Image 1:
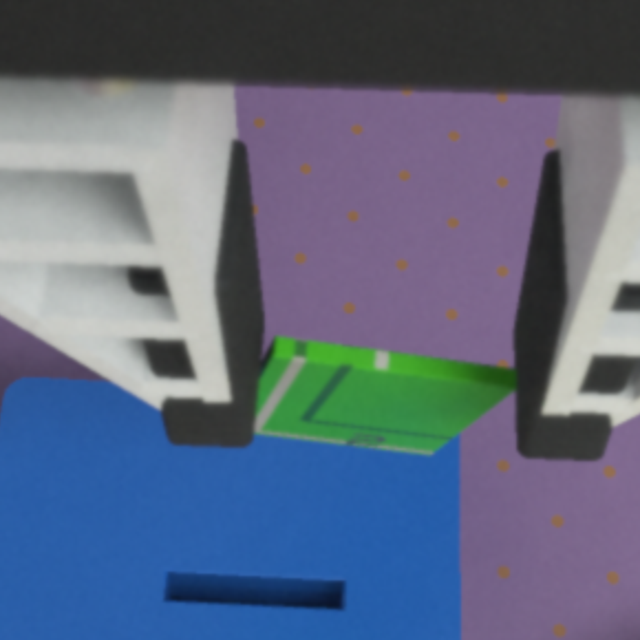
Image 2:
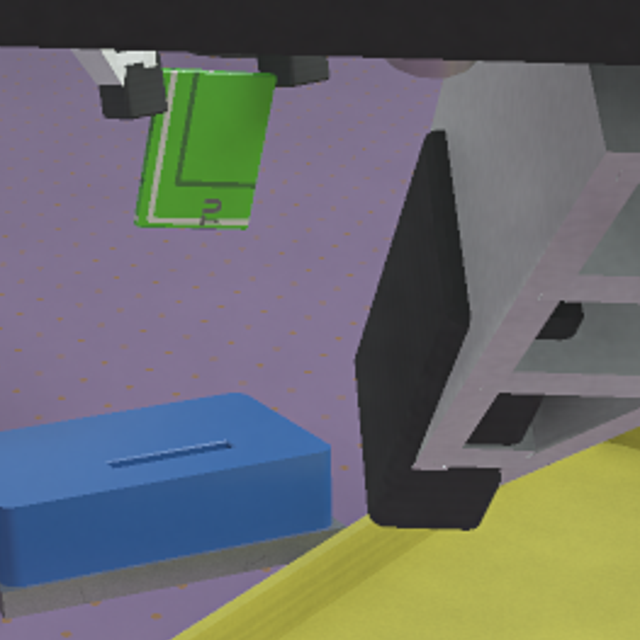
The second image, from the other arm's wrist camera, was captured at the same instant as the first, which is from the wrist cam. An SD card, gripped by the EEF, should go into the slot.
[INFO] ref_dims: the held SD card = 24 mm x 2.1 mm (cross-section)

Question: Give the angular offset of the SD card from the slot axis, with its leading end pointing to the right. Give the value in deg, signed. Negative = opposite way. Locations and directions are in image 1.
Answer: -9
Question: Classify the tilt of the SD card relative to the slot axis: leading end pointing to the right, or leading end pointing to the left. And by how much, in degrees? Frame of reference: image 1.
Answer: left, 9°
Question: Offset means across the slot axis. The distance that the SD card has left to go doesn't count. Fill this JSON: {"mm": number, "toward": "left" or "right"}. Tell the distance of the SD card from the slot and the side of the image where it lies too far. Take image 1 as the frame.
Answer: {"mm": 8.7, "toward": "right"}
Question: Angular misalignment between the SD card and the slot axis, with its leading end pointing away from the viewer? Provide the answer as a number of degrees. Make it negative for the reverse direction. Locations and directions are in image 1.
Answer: 11
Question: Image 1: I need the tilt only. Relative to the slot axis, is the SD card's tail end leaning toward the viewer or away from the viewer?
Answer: toward
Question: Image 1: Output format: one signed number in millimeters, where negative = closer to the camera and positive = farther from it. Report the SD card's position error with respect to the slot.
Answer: 5.1
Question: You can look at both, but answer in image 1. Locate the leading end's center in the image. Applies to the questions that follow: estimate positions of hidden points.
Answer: (332, 435)
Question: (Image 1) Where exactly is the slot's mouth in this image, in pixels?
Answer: (254, 589)
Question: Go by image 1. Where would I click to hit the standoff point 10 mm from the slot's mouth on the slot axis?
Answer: (254, 567)
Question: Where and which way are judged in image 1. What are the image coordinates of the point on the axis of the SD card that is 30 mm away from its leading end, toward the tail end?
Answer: (393, 367)
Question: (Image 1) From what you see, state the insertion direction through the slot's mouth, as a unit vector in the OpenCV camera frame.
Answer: [-0.07, 0.46, 0.88]
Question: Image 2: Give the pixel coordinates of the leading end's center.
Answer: (190, 227)
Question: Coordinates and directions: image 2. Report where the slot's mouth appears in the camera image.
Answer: (171, 454)
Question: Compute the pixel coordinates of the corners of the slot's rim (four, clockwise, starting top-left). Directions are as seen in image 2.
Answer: (107, 461), (225, 440), (234, 446), (114, 467)
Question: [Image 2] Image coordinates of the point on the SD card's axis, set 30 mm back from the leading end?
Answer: (216, 81)
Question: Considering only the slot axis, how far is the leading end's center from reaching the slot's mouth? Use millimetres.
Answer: 45.5 mm
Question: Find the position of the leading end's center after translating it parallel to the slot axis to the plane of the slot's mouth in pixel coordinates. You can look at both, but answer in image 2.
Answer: (200, 440)
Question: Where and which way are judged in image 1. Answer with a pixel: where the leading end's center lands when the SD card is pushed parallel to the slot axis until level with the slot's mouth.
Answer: (315, 560)
